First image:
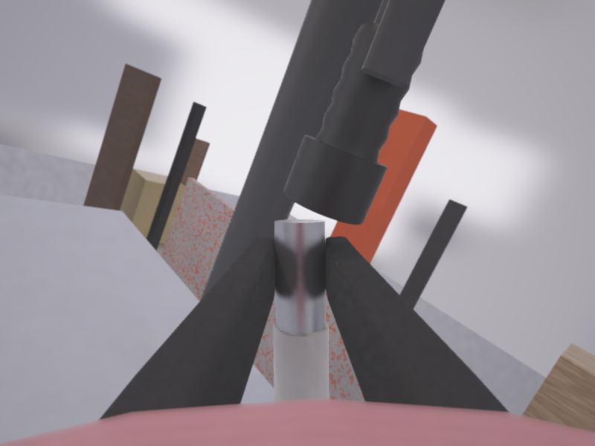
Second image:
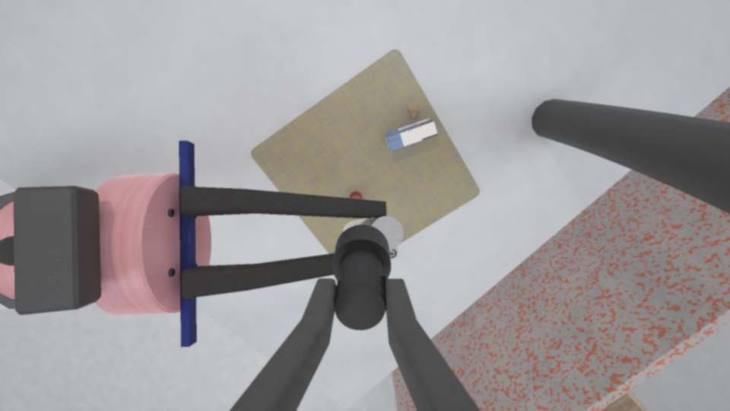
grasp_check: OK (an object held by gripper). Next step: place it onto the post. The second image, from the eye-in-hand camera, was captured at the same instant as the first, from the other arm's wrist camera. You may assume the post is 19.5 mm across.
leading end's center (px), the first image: (323, 206)
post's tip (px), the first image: (299, 221)
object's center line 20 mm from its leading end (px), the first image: (345, 150)
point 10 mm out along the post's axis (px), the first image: (299, 194)
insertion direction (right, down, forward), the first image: [0.01, 1.00, 0.07]
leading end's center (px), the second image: (362, 249)
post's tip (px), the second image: (386, 233)
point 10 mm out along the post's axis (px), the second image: (391, 233)
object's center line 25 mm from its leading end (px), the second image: (361, 271)
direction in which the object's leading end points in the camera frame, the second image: [0.00, -0.30, 0.95]
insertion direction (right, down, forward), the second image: [-0.18, 0.07, 0.98]
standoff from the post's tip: 6.0 mm
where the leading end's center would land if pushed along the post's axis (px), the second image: (360, 248)
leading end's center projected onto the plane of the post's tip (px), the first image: (323, 224)
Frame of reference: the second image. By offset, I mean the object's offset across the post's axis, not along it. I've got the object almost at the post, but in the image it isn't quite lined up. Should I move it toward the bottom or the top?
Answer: top
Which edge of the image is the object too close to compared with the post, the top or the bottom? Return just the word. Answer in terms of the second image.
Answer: bottom
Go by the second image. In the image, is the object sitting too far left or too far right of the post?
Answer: Left
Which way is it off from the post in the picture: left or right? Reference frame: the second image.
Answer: Left
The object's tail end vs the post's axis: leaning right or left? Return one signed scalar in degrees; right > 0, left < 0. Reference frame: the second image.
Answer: -10
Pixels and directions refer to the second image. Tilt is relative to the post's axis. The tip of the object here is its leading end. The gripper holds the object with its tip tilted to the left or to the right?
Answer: The tip is tilted to the right.
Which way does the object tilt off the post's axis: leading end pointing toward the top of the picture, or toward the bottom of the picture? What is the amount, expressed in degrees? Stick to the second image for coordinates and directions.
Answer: 22° up
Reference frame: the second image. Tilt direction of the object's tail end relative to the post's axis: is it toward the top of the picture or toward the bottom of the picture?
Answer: down
